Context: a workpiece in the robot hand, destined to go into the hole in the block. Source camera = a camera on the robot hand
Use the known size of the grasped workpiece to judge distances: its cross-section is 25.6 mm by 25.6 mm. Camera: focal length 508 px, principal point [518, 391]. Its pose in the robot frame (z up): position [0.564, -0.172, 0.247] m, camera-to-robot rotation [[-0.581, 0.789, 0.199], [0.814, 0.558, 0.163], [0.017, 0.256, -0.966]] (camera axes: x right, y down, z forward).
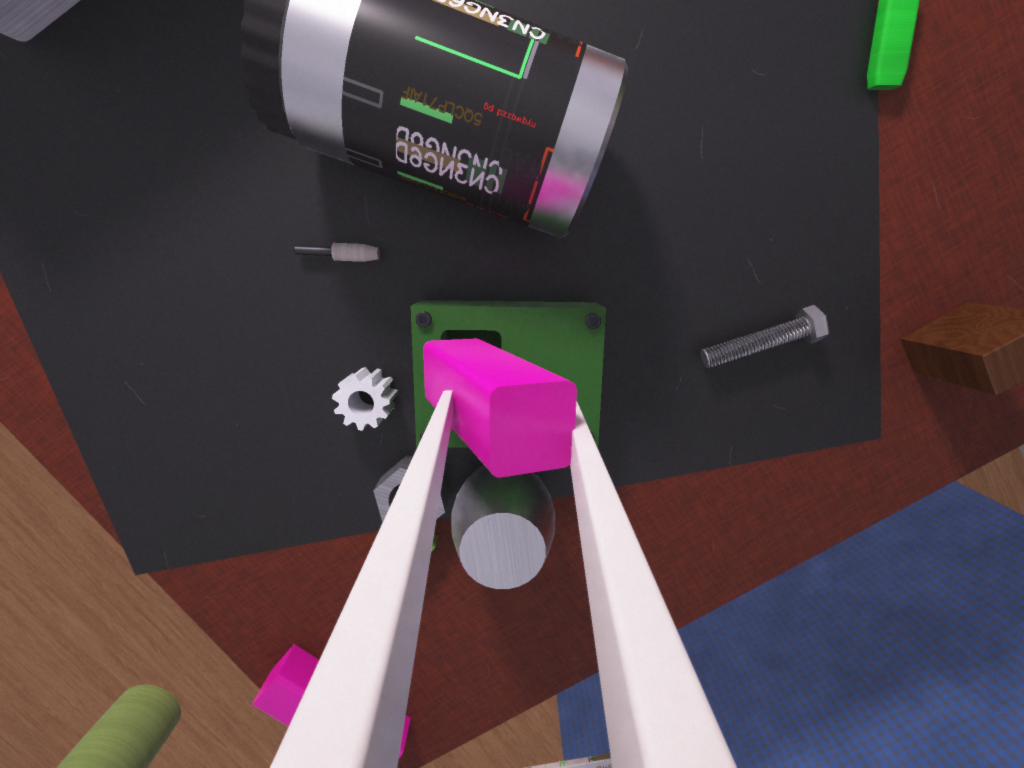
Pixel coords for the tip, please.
[454, 369]
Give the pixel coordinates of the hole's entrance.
[471, 360]
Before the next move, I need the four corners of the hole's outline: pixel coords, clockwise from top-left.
[440, 329], [501, 330], [501, 389], [441, 389]
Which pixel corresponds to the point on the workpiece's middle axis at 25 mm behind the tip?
[471, 382]
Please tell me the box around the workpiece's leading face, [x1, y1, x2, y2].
[423, 338, 483, 402]
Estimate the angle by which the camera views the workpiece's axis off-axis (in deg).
19
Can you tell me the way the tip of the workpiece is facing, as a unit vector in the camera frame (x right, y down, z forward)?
[-0.38, -0.23, 0.90]
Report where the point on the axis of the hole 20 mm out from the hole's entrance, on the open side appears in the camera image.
[467, 369]
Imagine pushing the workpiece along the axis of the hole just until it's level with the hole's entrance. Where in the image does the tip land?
[457, 364]
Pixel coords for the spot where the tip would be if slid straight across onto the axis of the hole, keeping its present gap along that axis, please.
[469, 365]
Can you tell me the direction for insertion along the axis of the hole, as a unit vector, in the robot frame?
[0.00, 0.00, -1.00]
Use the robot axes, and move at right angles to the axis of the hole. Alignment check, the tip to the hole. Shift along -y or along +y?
+y
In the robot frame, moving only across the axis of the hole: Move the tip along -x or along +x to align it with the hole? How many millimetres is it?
5.2 mm -x
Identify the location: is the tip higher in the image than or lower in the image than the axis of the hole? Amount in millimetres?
1.9 mm lower
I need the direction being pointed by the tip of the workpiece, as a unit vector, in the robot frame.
[0.21, -0.29, -0.93]
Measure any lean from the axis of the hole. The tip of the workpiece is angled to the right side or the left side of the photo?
It is angled to the left side.
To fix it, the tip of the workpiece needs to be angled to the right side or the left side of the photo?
It needs to be angled to the right side.
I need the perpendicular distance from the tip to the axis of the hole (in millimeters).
6.6
